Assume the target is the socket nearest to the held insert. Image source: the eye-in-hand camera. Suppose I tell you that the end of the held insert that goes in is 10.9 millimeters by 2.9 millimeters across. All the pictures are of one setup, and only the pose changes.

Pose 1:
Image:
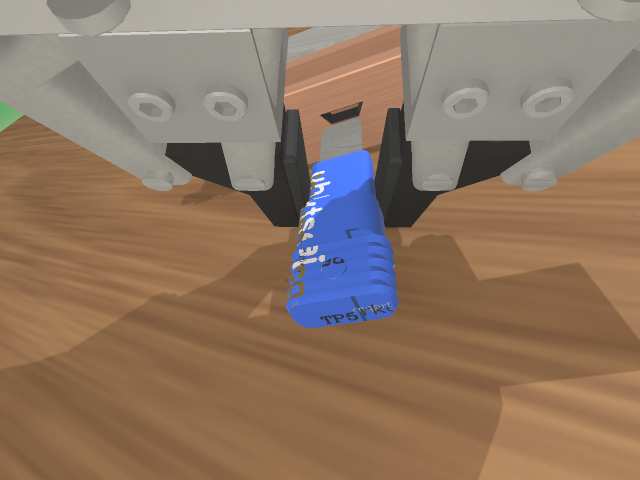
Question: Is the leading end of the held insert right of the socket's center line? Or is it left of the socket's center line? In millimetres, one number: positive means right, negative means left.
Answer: -0.1
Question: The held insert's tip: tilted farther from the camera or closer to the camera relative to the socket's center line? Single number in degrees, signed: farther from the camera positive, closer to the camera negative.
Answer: 0.0
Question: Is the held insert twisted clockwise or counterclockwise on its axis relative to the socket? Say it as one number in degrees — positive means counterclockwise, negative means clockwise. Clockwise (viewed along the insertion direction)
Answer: +0.2
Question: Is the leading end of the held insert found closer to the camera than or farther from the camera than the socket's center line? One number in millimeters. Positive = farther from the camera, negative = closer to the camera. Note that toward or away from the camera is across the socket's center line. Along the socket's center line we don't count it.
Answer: -0.2
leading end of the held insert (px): [342, 126]

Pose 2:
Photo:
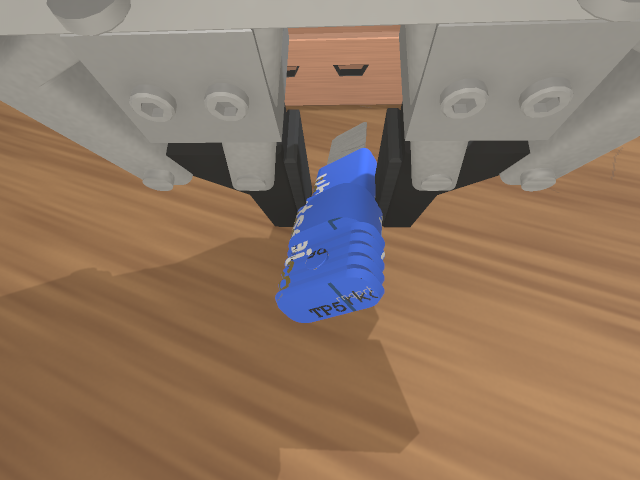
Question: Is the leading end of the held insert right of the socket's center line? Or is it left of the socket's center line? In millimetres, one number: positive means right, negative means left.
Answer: 0.0
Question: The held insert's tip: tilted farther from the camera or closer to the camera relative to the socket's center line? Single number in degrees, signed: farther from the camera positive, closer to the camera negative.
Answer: +4.3
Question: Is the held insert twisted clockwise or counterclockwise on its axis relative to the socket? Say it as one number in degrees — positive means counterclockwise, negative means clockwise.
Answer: +31.8
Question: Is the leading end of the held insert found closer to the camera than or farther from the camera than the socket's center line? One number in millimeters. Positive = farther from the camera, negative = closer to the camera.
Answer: -1.6
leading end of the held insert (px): [352, 132]

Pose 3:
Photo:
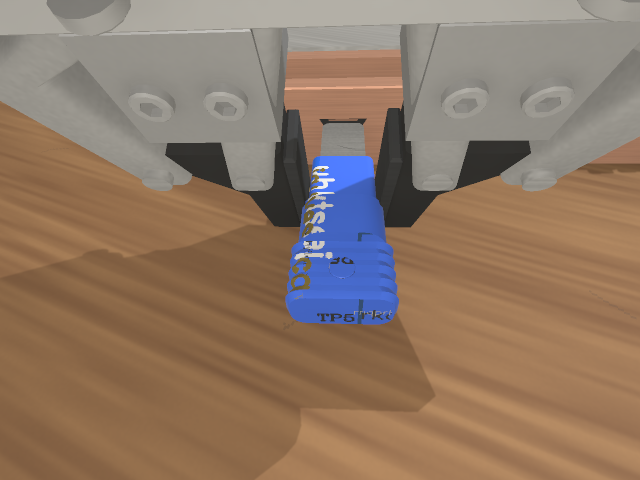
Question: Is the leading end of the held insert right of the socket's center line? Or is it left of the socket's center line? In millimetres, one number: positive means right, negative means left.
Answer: 0.0
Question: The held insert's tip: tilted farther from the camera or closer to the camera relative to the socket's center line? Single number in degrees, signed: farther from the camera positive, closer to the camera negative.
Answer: 0.0
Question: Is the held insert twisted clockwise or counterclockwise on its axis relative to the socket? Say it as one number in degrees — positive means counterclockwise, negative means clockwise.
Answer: 0.0
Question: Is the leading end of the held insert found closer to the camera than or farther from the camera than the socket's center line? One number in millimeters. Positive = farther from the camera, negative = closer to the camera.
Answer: 0.0
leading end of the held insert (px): [343, 126]

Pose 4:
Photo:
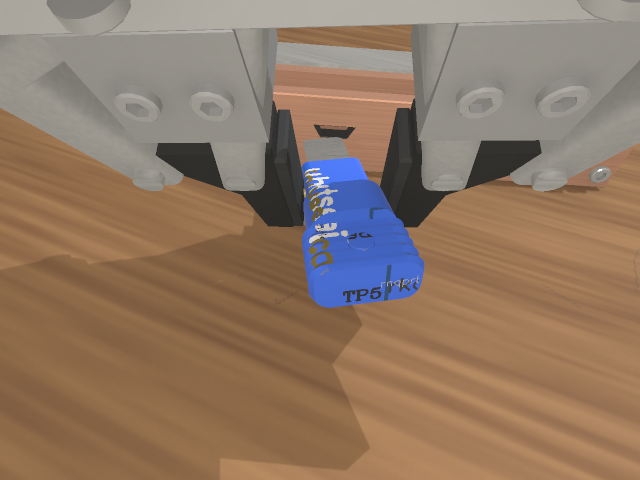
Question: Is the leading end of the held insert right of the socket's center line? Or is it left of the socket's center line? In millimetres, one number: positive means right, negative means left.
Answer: -3.6
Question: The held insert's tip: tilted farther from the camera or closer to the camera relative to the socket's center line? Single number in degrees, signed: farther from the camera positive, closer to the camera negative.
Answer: +6.1
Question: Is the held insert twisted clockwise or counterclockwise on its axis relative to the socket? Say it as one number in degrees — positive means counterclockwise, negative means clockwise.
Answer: +5.6
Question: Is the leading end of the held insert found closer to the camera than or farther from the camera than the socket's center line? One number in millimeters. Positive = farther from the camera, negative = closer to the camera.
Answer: -1.3
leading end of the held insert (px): [321, 142]

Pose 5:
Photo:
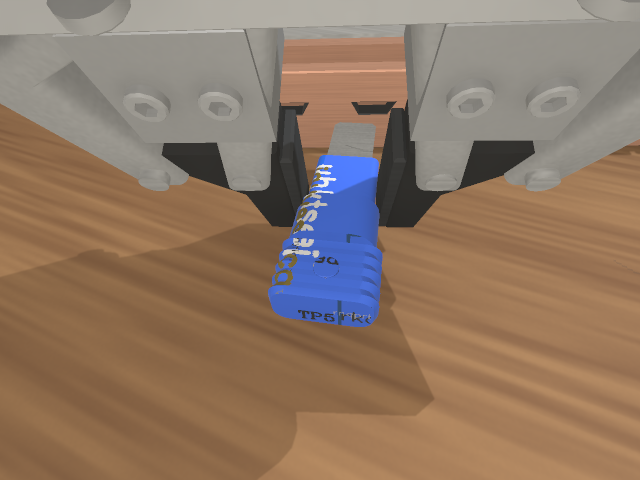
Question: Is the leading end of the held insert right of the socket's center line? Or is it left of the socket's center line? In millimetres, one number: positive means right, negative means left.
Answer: -5.2
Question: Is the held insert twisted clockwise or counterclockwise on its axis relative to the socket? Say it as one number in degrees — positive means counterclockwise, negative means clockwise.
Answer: +0.3
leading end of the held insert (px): [355, 126]

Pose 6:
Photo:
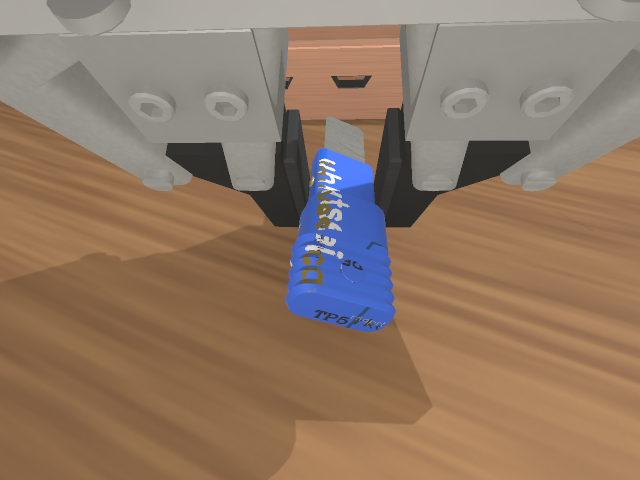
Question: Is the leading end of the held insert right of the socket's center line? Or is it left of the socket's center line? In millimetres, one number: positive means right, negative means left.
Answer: -2.6
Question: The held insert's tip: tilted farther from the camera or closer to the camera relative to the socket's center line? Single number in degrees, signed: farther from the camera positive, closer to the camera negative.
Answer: 0.0
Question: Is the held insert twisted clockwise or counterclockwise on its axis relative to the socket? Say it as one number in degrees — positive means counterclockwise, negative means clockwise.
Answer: -25.2
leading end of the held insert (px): [342, 125]

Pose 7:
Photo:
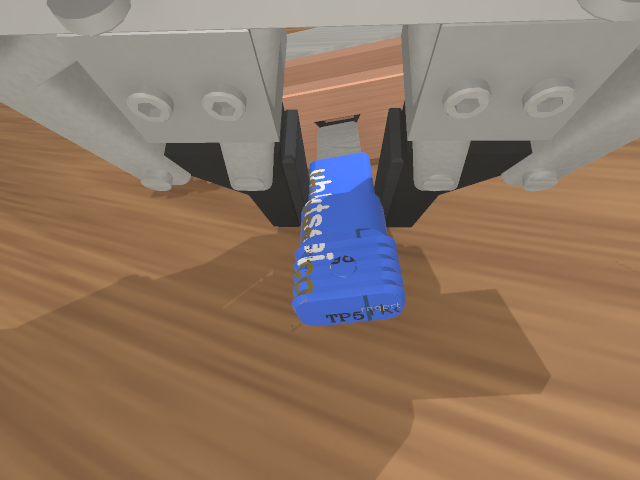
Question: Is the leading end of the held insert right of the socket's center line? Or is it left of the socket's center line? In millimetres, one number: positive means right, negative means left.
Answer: -0.1
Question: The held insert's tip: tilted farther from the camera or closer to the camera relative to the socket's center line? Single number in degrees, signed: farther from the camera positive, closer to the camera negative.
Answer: +0.6
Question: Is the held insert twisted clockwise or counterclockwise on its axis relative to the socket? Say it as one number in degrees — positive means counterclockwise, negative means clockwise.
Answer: -0.3
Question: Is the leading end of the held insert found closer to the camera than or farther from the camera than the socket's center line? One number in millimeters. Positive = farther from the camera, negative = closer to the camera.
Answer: +0.3
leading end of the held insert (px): [337, 127]

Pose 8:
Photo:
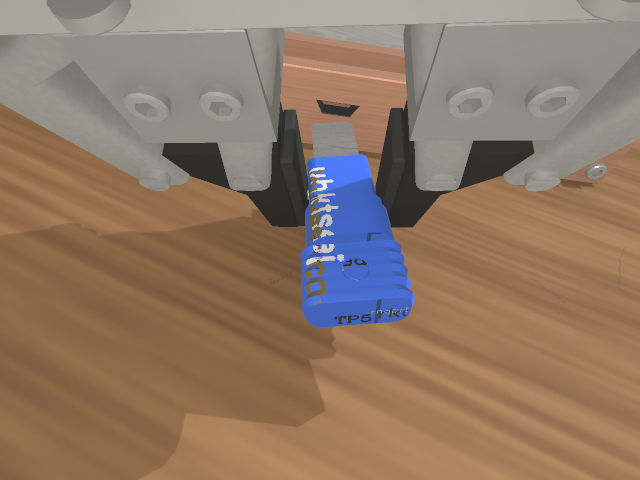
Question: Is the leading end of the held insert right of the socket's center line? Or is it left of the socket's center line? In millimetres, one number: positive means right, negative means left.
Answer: -1.4
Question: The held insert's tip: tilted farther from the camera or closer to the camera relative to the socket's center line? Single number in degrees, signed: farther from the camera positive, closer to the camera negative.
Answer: -0.6
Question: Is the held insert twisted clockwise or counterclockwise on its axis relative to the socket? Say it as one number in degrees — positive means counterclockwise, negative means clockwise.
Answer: +9.7
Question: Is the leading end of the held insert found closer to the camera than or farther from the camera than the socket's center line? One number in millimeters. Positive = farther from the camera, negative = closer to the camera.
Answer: -1.1
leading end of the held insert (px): [331, 126]
